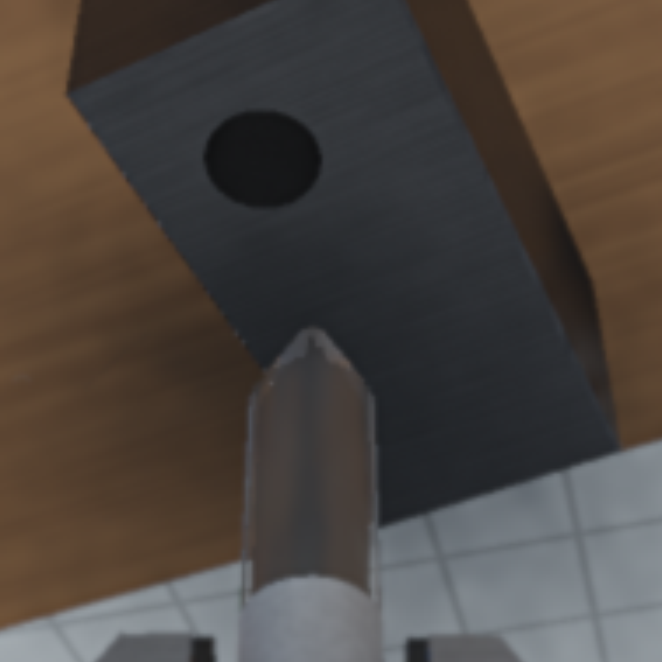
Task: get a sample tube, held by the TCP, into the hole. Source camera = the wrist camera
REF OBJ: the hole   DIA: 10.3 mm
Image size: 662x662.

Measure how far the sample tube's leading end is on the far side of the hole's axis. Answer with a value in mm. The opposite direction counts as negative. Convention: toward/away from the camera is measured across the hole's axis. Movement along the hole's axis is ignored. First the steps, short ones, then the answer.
Tip at (312, 340), hole at (262, 160)
Gap along the axis ≈ 25.3 mm
Pushed straight in, it lands at (311, 136)
Its miss has a component of 25.7 px towards the camera
Scale that way ≈ 9.8 px/mm
Offset = 25.7 / 9.8 = 2.6 mm
Answer: -2.6
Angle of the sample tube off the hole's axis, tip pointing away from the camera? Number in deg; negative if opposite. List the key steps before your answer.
If it were straight, the sample tube would be seen about 43° from end-on
It's seen about 37° from end-on
Its back end leans 43 - 37 = 6° towards the camera, so its tip points away from the camera
Answer: 6
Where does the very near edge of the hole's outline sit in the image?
(262, 109)
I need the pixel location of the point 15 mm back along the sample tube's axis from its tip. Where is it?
(311, 473)
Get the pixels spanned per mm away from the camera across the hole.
9.7
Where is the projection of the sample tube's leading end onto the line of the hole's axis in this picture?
(257, 364)
